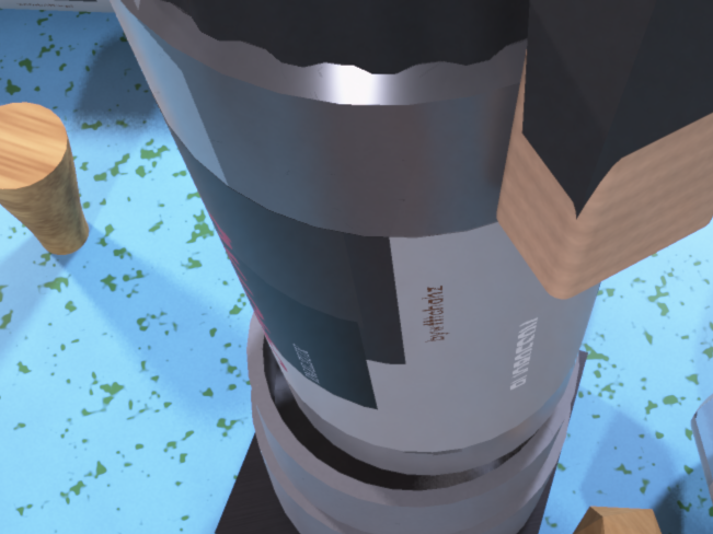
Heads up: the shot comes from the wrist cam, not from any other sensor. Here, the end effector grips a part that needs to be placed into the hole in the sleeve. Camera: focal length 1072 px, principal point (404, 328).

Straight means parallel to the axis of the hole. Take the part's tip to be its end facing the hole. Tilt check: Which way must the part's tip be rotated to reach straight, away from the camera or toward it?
The tip must be rotated 3° toward the camera.

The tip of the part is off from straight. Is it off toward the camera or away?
away

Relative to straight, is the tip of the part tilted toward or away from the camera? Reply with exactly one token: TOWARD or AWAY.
AWAY

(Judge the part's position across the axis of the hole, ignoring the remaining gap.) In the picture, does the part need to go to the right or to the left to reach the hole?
It needs to go to the left.

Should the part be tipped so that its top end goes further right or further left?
right

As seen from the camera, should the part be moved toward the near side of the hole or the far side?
near

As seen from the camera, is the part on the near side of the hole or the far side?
far

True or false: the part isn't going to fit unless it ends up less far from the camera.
True
